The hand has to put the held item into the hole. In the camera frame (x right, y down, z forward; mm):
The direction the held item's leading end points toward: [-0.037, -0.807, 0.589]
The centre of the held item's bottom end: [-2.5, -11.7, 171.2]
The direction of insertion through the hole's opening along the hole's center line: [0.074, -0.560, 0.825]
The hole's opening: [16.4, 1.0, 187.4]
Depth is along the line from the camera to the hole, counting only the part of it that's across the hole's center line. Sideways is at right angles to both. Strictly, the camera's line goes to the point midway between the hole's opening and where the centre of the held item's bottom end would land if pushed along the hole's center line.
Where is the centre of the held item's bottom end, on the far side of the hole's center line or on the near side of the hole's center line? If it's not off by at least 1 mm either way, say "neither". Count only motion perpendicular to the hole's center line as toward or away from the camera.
Near side
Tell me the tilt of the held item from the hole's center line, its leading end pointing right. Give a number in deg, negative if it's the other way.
-7.0
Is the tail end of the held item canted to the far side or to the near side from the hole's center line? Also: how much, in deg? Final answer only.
Far side, 19.6°
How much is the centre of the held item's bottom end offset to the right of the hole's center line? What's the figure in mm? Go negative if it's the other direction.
-19.2
